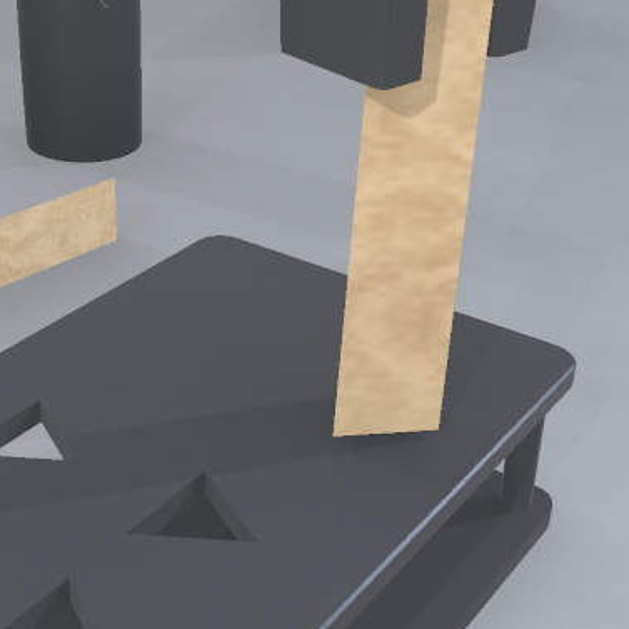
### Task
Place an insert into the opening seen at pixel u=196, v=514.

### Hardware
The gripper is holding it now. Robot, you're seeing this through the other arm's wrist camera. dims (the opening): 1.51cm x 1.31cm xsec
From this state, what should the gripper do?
Tilt the insert's upper end 7 deg to the near side, pivoting on its tip. Roll it 18 deg clockwise, as seen from its upper end. Shift the insert 22 mm left and 21 mm to the near side. Then slide it straight in.
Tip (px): [376, 418]
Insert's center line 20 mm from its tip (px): [391, 275]
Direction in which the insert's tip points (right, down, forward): [-0.09, 0.92, 0.39]
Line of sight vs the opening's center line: 53 deg
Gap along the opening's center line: 1 mm
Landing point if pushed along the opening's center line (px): [375, 424]
